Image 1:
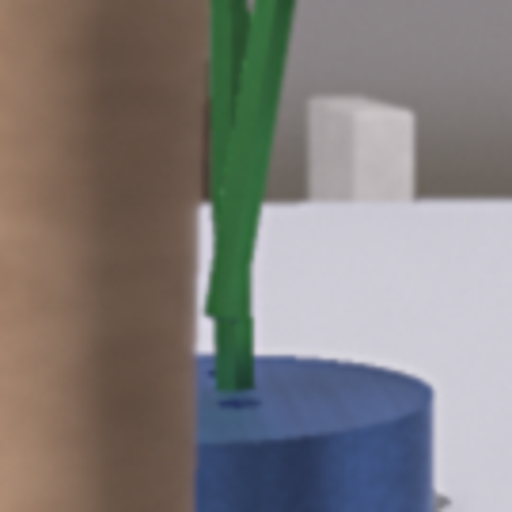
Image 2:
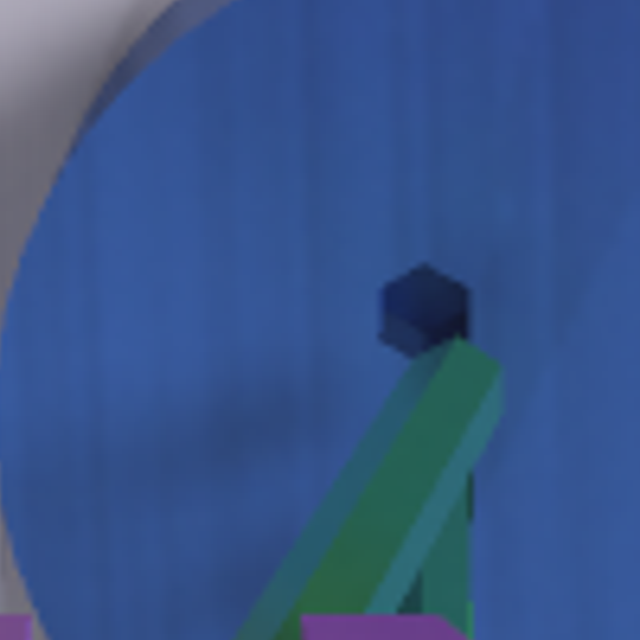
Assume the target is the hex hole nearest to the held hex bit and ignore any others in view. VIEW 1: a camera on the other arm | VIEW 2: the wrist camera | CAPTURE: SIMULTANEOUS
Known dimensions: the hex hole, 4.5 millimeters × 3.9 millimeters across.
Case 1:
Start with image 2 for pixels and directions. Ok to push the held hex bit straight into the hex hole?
No. Swing the held hex bit's tail end 10.0° to the right, pivoting on its leading end. Shift the held hex bit 1.4 mm to the left and 0.6 mm toward the viewer. Then guide it straight in.
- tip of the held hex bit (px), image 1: (222, 318)
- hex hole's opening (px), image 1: (240, 403)
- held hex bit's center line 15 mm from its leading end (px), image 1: (249, 152)
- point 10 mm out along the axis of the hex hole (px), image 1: (238, 293)
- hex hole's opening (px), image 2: (424, 314)
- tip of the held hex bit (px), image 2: (458, 384)
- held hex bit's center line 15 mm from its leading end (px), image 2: (385, 509)
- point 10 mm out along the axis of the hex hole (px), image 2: (421, 385)
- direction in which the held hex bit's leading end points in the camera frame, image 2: [0.25, -0.21, 0.94]
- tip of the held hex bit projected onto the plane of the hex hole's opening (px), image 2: (458, 330)
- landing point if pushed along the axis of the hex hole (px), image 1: (223, 402)
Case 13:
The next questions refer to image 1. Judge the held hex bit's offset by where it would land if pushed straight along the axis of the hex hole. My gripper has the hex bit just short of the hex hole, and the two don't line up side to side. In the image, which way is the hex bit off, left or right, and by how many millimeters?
Left, 1.5 mm
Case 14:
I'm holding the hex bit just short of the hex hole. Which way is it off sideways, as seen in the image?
Left.
